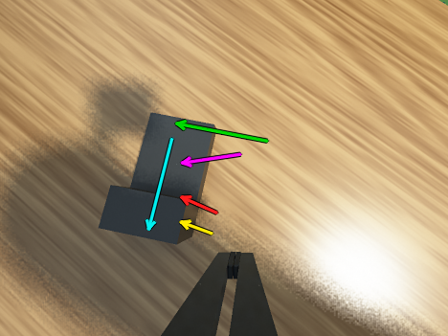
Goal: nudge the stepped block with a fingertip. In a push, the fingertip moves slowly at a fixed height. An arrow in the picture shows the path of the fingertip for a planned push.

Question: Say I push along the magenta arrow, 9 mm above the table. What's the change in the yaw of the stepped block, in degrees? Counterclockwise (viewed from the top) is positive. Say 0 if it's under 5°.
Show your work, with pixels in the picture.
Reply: The push goes from (240, 154) to (182, 162).
In the picture, it goes mostly left.
The center of mass is at (164, 188).
The push's line passes above the center of mass.
Pushing left, above the center of mass, turns it counterclockwise.
Answer: 24
